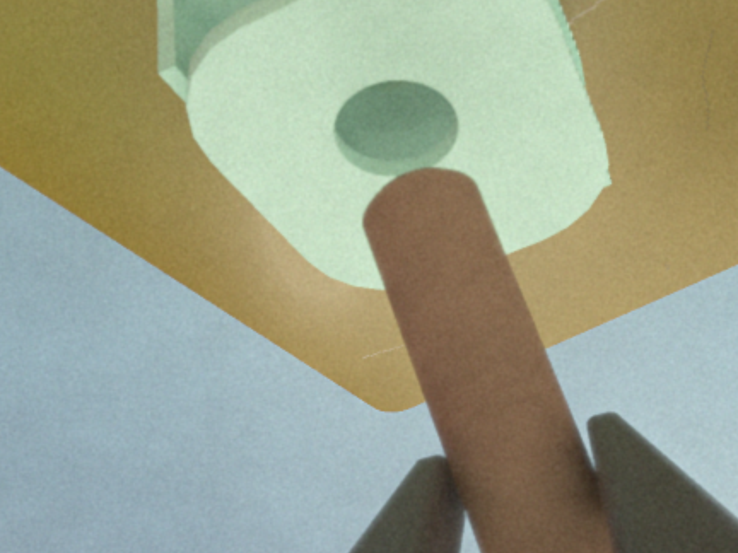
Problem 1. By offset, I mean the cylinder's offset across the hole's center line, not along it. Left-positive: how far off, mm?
-1.4 mm
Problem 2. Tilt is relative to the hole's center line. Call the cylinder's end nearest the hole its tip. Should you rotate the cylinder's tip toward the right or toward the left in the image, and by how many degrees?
Toward the right, 10°
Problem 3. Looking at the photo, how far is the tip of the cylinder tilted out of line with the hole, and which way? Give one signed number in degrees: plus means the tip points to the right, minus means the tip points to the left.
-10°
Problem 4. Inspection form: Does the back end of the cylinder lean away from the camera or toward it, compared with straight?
The back end leans 8° away from the camera.
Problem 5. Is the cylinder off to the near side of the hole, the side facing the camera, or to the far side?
near
